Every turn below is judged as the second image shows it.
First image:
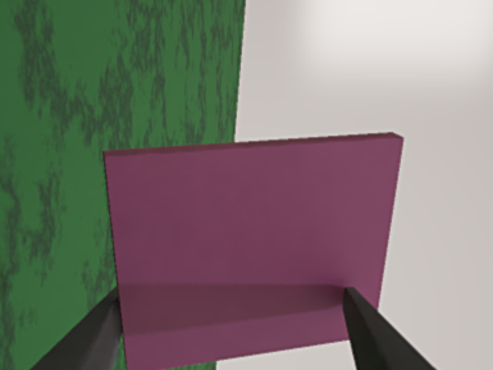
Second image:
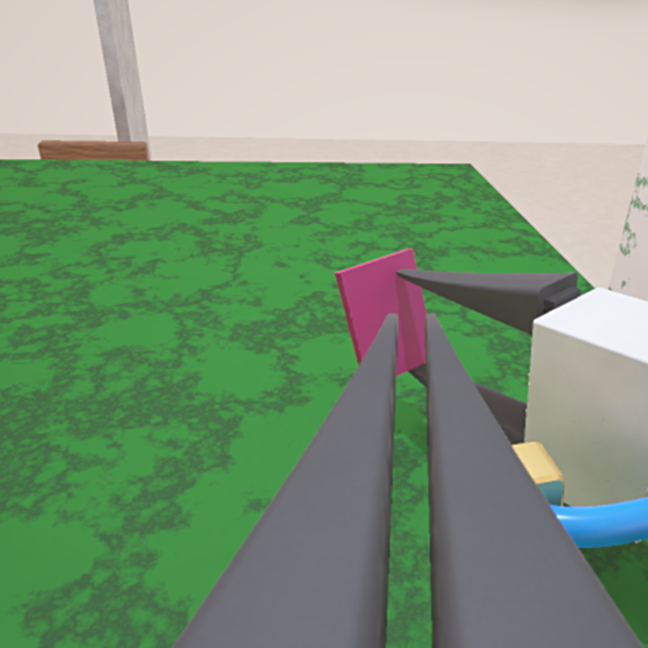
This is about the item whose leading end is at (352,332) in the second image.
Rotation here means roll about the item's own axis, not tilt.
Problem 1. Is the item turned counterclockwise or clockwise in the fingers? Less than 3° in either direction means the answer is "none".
counterclockwise
